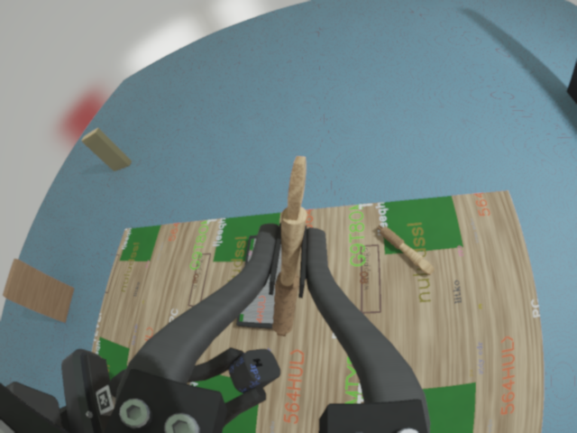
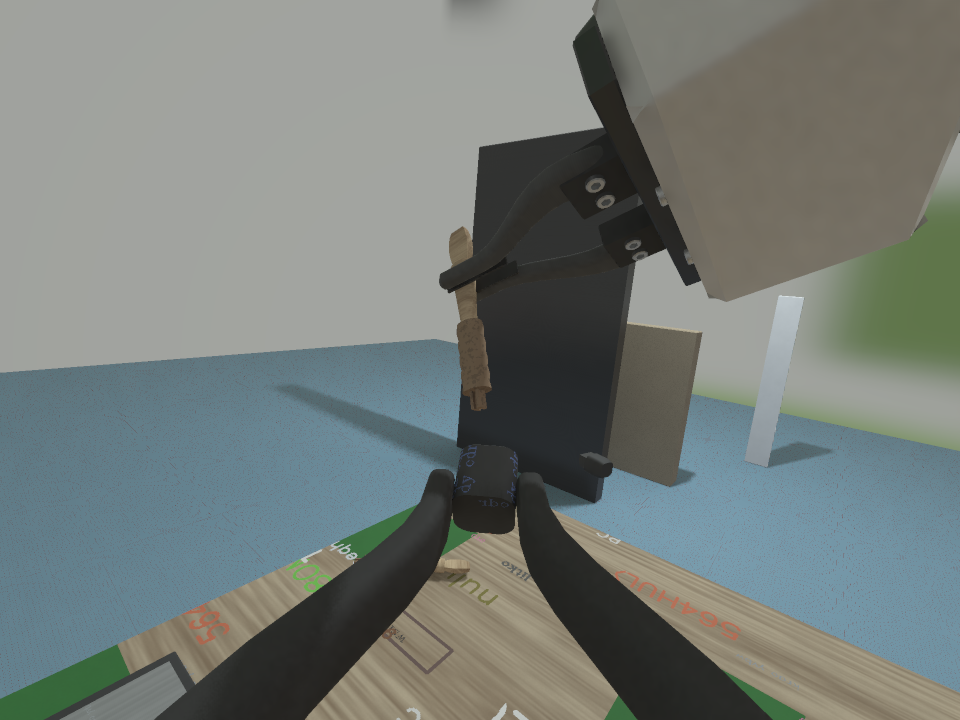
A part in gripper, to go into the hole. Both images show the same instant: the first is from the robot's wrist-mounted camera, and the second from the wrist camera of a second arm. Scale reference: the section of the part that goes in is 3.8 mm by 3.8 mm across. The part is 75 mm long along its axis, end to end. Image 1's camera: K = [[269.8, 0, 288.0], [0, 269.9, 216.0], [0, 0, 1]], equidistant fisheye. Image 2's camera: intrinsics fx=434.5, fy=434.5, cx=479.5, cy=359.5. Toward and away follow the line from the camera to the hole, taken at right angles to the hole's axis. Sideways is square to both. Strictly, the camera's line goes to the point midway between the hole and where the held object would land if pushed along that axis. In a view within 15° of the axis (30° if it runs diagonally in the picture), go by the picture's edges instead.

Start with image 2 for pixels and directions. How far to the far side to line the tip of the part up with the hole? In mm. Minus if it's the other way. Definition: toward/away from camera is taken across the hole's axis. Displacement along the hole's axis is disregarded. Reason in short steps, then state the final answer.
Image 2: tip at (479, 409), hole at (485, 457)
Image 1: tip at (281, 332), hole at (257, 362)
Let g be the gap along the axis, d the offset away from image 2's camera, and s the offset to the right in image 2
s ≈ -4.1 mm
In image 2 it looks 15.5 mm out along the axis: 0.79 g - 0.61 d - 0.01 s = 15.5
In image 1 it looks 16.3 mm out along the axis: 0.65 g + 0.73 d - 0.21 s = 16.3
Solving: g = 21.3 mm, d = 2.2 mm
Answer: -2.2
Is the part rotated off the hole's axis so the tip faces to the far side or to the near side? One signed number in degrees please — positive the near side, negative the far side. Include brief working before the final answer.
Tip at (479, 409)
50 mm back along its center line: (464, 282)
If it were straight, that would be at (492, 323)
The difference has a component of 45.4 px to the near side
At about 2.11 px/mm, that's 45.4 / 2.11 = 21.5 mm
Its rear end leans asin(21.5 / 50) = 25° that way, so its tip points to the far side
Answer: -25
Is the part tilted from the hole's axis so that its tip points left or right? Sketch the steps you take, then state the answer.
Tip at (479, 409)
50 mm back along its center line: (464, 282)
If it were straight, that would be at (492, 323)
The difference has a component of 31.4 px left
At about 2.49 px/mm, that's 31.4 / 2.49 = 12.6 mm
Its rear end leans asin(12.6 / 50) = 15° that way, so its tip points right
Answer: right
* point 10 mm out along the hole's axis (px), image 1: (268, 353)
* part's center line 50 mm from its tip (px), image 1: (292, 237)
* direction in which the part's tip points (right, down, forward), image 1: [-0.08, 0.86, 0.51]
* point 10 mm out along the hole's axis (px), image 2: (488, 431)
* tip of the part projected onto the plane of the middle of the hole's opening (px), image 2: (470, 460)
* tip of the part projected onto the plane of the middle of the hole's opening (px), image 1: (257, 354)
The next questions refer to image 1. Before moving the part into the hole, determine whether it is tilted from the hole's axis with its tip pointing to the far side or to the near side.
far side
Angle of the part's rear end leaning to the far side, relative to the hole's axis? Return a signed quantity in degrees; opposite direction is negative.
-21
